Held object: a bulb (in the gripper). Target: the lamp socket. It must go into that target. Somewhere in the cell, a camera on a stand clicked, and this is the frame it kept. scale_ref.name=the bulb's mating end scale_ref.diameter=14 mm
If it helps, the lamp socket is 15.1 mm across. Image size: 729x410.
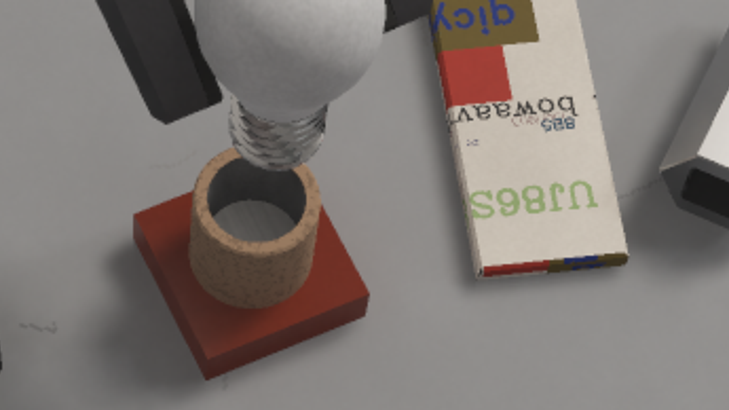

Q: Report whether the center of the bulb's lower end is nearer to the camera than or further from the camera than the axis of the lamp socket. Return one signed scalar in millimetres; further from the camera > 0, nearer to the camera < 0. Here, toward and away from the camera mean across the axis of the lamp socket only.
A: -2.5
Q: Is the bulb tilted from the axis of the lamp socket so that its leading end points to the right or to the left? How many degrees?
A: 0°
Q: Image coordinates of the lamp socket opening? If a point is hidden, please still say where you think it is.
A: (256, 198)
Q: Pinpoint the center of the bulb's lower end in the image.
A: (276, 130)
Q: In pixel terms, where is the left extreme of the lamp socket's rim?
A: (207, 193)
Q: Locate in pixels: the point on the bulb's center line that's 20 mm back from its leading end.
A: (284, 55)
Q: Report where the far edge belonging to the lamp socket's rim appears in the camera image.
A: (261, 155)
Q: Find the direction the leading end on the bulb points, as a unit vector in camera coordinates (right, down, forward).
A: [0.01, 0.37, 0.93]
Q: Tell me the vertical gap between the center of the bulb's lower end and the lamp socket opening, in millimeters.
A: 24.4
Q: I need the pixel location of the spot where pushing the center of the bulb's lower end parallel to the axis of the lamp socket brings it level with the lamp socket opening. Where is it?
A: (266, 213)
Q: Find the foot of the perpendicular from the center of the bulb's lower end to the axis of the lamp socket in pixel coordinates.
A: (265, 114)
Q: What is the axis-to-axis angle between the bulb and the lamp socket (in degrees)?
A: 0
